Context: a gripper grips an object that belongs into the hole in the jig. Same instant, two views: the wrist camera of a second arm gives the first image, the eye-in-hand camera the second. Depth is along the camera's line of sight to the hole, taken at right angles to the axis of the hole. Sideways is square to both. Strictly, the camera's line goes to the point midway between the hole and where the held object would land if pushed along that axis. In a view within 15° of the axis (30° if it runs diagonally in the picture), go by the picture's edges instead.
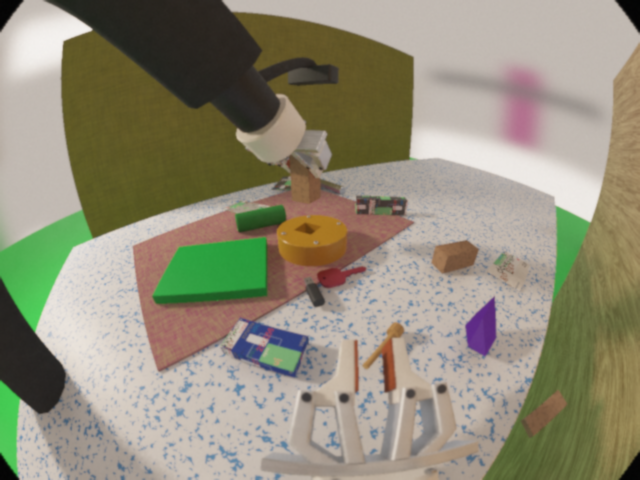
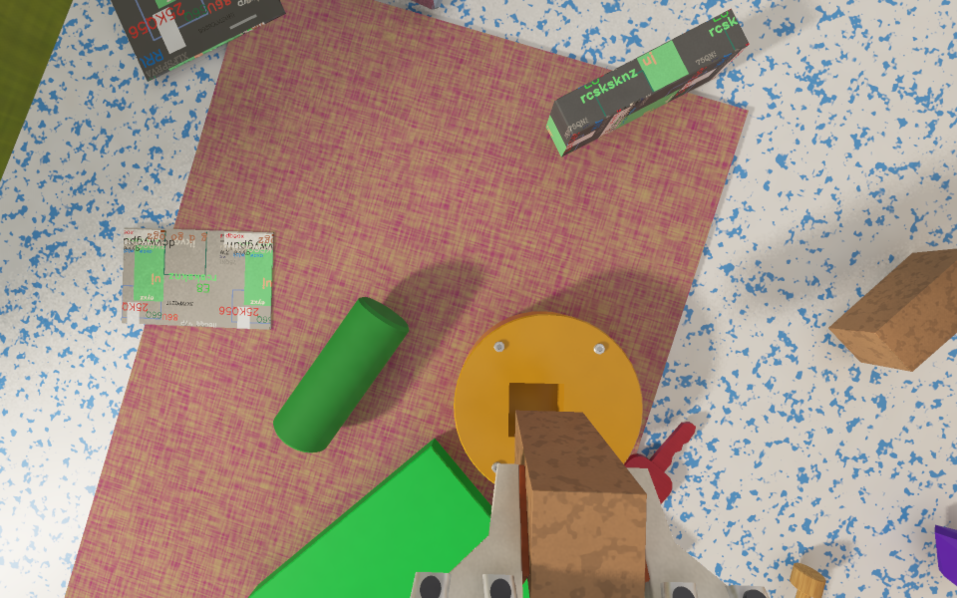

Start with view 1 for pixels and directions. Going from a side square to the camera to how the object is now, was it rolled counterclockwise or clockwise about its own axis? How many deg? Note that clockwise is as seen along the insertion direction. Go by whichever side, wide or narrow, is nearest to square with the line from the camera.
Clockwise, 34 deg

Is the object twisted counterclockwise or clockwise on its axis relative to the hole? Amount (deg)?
0 deg

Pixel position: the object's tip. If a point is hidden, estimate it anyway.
(306,199)

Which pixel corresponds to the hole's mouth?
(307,228)

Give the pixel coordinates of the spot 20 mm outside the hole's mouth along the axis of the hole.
(307,213)

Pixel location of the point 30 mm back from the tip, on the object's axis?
(305,175)

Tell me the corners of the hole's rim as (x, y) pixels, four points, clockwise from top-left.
(293,230), (305,222), (321,226), (311,234)

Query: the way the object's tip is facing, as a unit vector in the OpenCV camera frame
[0.01, 0.87, 0.50]

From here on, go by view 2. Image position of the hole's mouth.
(536,410)

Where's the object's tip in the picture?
(548,444)

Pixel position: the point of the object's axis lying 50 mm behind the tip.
(579,524)

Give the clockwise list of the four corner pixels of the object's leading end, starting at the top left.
(515,410), (582,411), (581,478), (514,476)

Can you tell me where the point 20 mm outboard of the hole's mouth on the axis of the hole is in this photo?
(541,424)

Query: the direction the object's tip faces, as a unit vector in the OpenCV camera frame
[0.03, -0.01, 1.00]

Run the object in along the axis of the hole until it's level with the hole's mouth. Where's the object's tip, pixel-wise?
(536,411)

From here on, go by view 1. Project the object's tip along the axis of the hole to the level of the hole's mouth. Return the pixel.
(307,228)

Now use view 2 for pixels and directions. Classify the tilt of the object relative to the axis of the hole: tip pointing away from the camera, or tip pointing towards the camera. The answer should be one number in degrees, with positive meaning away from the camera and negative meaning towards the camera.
0
